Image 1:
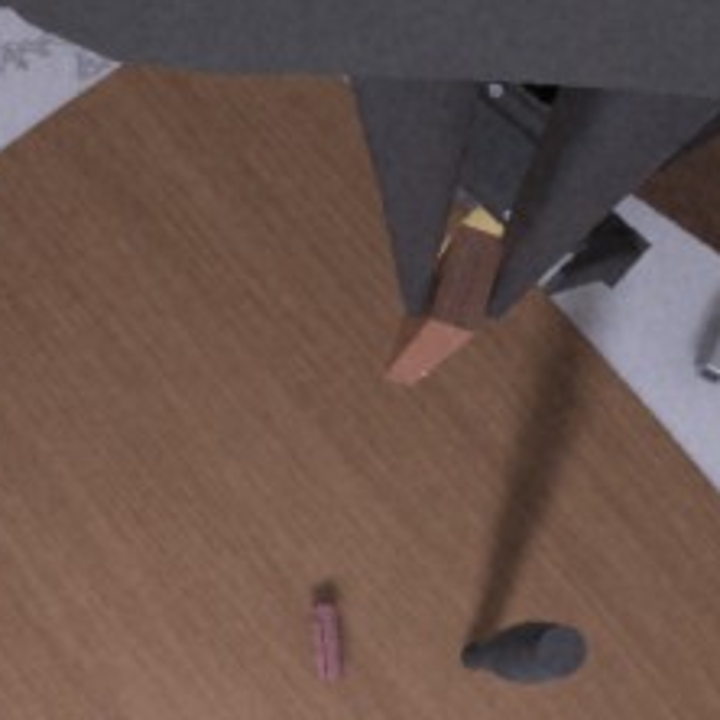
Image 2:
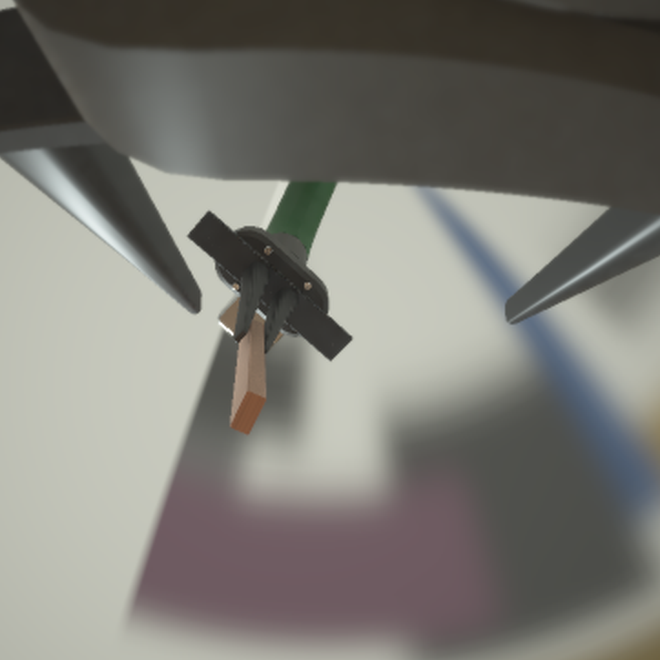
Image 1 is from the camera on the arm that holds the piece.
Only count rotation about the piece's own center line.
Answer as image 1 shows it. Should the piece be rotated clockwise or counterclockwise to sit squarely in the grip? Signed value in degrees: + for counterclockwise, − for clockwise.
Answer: +16

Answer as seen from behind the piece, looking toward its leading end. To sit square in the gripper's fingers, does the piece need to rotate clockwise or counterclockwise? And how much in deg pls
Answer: counterclockwise, 16°

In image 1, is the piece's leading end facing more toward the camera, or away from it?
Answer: away

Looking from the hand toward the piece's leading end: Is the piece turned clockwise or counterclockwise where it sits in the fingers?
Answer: clockwise

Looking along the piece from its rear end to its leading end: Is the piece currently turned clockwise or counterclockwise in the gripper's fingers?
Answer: clockwise
